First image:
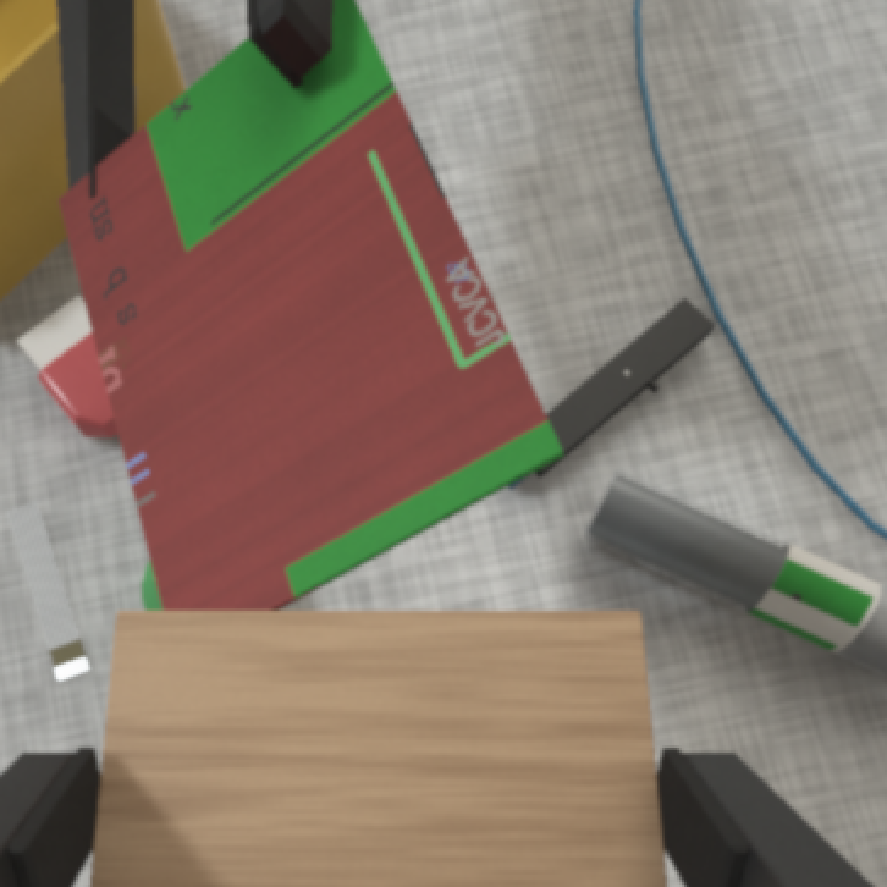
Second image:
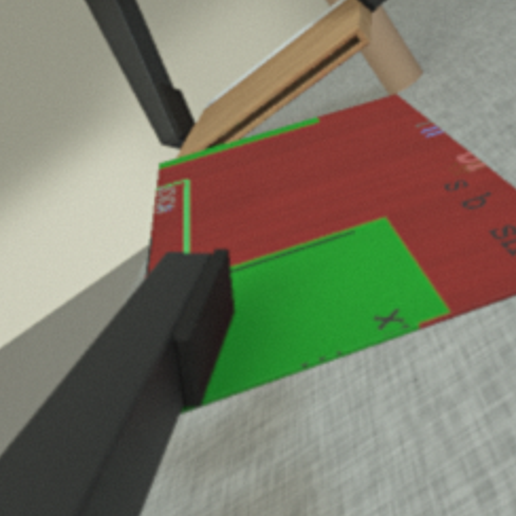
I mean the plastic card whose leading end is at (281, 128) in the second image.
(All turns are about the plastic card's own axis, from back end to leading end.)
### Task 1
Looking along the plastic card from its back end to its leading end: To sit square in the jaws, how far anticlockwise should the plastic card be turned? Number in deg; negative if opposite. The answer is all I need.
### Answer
-14.1

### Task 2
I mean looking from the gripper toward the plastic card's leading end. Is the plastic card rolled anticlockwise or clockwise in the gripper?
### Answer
Anticlockwise
